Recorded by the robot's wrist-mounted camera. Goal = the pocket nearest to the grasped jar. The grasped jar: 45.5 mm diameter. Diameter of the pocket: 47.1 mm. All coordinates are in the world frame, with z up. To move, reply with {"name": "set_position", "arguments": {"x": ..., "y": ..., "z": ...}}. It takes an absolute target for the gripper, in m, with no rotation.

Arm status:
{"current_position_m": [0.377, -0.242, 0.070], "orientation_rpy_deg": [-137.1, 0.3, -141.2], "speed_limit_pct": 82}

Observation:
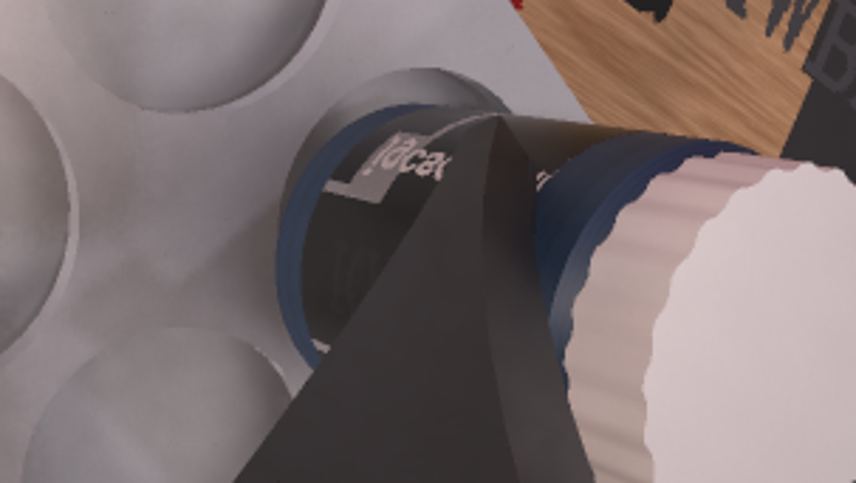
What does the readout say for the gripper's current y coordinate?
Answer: -0.242 m
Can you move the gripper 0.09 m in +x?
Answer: {"name": "set_position", "arguments": {"x": 0.467, "y": -0.242, "z": 0.070}}
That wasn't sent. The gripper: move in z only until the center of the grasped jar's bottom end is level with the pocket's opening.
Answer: {"name": "set_position", "arguments": {"x": 0.377, "y": -0.242, "z": 0.065}}
